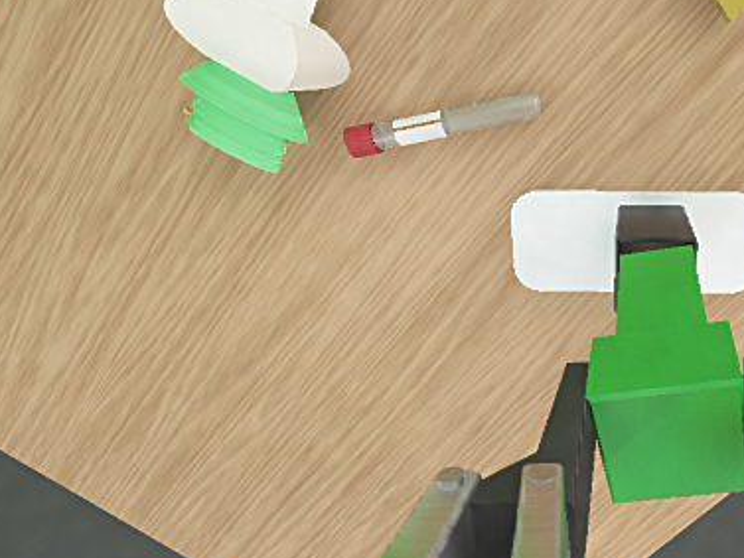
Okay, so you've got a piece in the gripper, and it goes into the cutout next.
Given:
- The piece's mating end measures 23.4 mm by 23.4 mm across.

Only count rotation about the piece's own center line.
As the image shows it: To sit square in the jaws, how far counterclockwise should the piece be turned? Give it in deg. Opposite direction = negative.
-7

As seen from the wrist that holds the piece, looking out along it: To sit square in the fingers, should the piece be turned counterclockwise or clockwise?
clockwise

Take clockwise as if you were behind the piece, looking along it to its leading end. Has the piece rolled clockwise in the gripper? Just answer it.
no

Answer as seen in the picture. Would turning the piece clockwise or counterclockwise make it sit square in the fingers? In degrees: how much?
clockwise, 7°

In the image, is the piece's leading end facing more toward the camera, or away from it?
away
